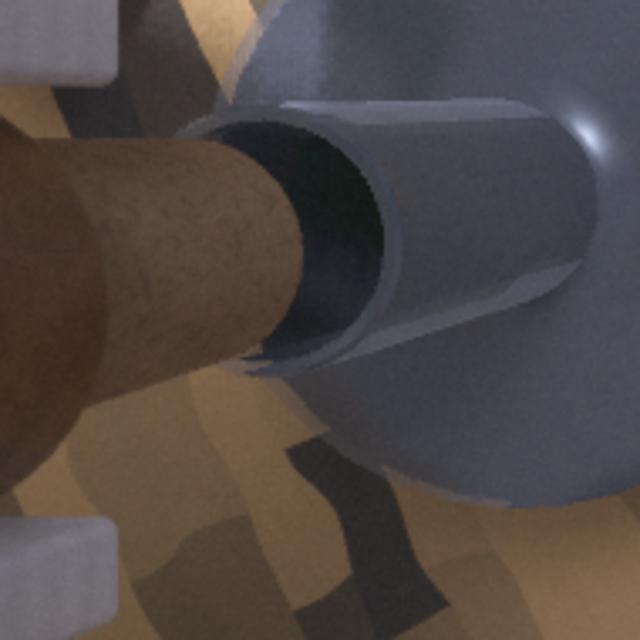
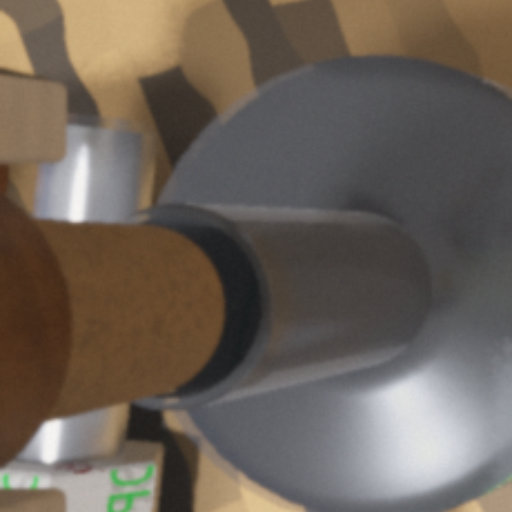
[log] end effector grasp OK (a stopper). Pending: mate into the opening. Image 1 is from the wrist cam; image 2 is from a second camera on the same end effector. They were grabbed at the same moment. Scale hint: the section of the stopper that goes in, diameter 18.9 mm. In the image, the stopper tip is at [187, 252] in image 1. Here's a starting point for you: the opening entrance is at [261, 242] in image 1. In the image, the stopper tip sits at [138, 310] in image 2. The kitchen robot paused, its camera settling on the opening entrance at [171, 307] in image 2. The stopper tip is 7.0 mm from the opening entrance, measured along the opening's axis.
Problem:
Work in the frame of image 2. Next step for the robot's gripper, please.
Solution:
Shift the stopper 1 mm further from the camera. Then push it straight in.
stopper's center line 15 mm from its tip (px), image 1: [35, 277]
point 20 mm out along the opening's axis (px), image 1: [77, 273]
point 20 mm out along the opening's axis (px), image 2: [25, 320]
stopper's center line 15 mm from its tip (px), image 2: [22, 321]
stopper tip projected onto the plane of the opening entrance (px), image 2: [183, 306]
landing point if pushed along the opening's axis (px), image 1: [245, 242]
